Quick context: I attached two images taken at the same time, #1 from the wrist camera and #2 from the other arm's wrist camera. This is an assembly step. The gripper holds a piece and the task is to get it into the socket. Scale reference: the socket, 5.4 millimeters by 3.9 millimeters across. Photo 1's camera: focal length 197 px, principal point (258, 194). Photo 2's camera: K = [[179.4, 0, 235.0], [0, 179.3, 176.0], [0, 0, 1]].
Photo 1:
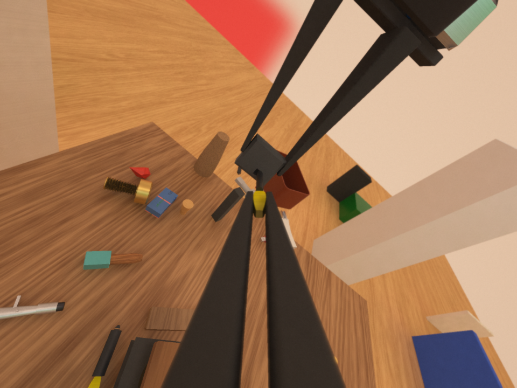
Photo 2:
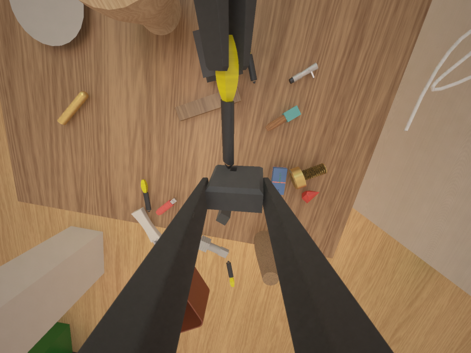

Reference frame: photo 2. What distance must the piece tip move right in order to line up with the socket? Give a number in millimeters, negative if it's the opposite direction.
3

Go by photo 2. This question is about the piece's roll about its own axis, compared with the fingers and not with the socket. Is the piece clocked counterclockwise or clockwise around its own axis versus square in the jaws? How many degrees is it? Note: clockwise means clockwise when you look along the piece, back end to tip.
Hard to tell from this view: probably between 5 degrees clockwise and 39 degrees counterclockwise. A closer look or another angle would help.

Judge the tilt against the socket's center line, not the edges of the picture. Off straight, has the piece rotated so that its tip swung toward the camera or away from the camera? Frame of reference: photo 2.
Away from the camera

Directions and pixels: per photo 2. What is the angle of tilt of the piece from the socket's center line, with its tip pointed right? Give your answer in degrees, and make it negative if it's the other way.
-1

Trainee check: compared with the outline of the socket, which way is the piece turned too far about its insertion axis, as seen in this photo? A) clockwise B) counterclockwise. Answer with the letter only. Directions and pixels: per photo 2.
B

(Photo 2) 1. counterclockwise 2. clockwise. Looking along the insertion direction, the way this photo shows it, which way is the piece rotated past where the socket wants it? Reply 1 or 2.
1
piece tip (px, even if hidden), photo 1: (259, 174)
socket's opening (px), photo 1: (256, 172)
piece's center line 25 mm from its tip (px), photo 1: (259, 185)
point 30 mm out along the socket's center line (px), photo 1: (255, 186)
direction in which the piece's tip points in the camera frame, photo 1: [0.01, -0.39, 0.92]
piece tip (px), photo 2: (228, 168)
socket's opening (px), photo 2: (233, 168)
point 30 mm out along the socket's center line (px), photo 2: (232, 123)
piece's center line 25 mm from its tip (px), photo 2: (227, 131)
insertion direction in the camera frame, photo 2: [0.02, 0.84, 0.54]
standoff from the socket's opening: 1 mm
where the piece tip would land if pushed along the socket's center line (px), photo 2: (228, 168)
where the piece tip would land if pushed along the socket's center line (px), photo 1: (259, 174)
